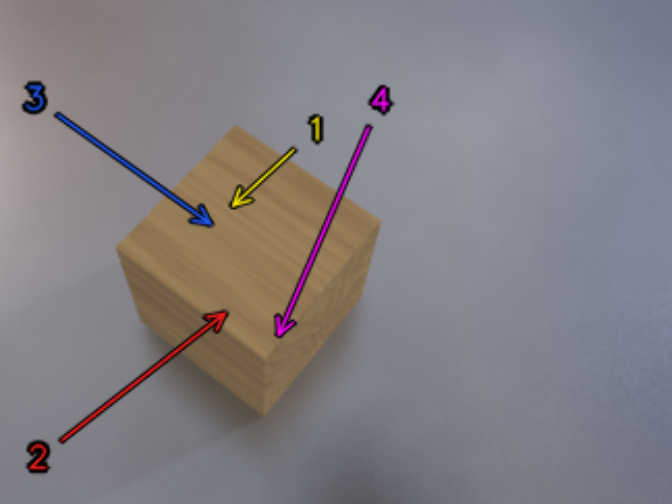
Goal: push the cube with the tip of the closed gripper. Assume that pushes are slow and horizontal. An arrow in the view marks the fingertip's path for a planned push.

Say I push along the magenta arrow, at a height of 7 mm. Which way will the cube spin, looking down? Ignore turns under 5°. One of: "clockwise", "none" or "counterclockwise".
clockwise

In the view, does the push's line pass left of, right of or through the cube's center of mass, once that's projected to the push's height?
Right of it

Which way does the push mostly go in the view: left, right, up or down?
down

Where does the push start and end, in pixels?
From (368, 127) to (279, 334)
